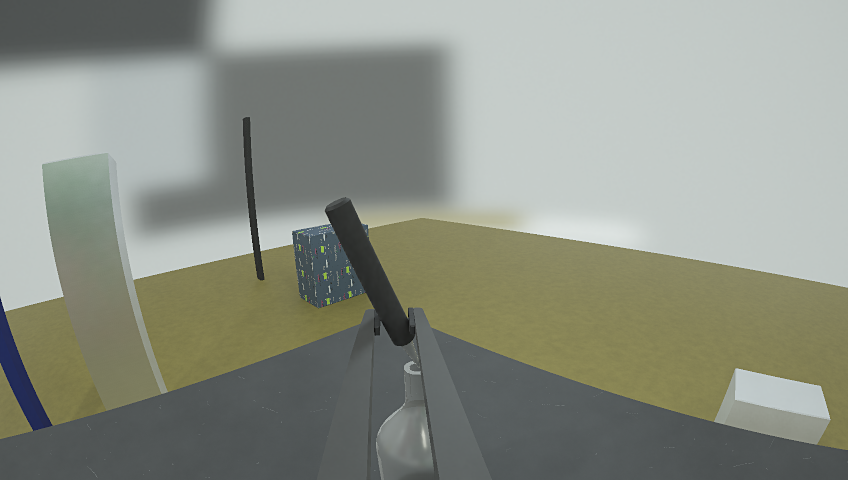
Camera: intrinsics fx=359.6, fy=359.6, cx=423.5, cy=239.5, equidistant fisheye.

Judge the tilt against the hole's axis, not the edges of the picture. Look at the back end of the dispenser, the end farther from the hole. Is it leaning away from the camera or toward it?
Toward it
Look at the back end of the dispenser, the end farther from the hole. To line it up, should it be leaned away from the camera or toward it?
Away
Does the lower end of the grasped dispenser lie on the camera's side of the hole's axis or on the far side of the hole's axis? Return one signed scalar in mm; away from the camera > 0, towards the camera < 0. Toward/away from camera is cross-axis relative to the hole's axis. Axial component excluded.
-7.3
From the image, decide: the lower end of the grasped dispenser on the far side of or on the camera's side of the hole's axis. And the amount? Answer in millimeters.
Camera's side, 7.3 mm
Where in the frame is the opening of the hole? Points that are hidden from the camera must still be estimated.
(416, 367)
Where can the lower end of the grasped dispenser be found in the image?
(419, 367)
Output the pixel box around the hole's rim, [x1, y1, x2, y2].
[409, 363, 424, 371]
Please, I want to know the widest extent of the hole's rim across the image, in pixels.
15 px
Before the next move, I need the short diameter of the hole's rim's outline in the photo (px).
8 px
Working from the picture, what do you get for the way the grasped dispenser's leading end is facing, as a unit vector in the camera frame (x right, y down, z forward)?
[0.36, 0.86, 0.35]
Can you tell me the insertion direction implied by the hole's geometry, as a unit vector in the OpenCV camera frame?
[0.03, 0.97, 0.23]
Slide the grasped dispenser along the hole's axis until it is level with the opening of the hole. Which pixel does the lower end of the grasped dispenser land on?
(420, 376)
